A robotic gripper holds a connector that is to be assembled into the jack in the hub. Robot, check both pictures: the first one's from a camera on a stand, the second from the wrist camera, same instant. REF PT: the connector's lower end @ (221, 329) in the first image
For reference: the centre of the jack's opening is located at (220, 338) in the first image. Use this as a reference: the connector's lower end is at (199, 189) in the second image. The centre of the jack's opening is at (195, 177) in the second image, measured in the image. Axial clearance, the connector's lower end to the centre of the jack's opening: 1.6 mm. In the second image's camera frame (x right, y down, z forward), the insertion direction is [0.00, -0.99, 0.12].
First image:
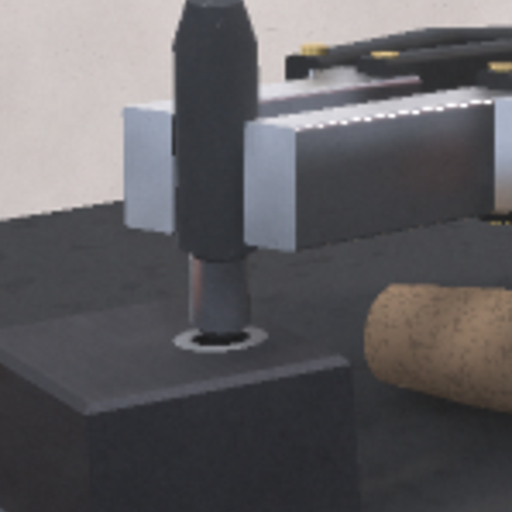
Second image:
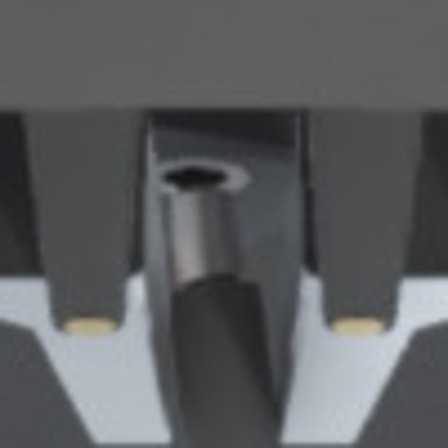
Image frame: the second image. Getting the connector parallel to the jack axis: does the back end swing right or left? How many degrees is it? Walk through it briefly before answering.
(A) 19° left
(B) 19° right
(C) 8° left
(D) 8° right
Leading end at (199, 189)
30 mm back along its center line: (229, 412)
If it were straight, that would be at (198, 412)
The difference has a component of 30.9 px right
At about 7.78 px/mm, that's 30.9 / 7.78 = 4.0 mm
Its back end leans asin(4.0 / 30) = 8° that way, so its leading end points left
Answer: C

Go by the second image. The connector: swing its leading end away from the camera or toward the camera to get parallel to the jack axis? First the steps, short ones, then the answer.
If it were straight, the connector would be seen about 71° from end-on
It's seen about 74° from end-on
Its back end leans 74 - 71 = 3° away from the camera, so its leading end points toward the camera
Answer: away

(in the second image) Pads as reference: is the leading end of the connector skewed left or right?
left
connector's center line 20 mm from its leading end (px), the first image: (218, 206)
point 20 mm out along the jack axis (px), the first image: (210, 210)
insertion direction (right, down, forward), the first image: [0.03, 0.95, 0.32]
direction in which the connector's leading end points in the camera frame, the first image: [-0.05, 0.90, 0.44]
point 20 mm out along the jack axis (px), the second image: (194, 323)
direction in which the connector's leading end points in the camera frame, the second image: [-0.13, -0.99, 0.05]
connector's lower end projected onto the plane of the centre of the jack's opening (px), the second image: (199, 179)
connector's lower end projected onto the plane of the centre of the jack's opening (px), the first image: (221, 339)

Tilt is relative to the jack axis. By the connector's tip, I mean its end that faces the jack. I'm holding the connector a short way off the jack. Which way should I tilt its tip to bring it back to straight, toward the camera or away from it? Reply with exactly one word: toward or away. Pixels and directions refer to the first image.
toward

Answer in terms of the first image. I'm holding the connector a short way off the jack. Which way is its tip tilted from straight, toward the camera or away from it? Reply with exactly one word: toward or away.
away
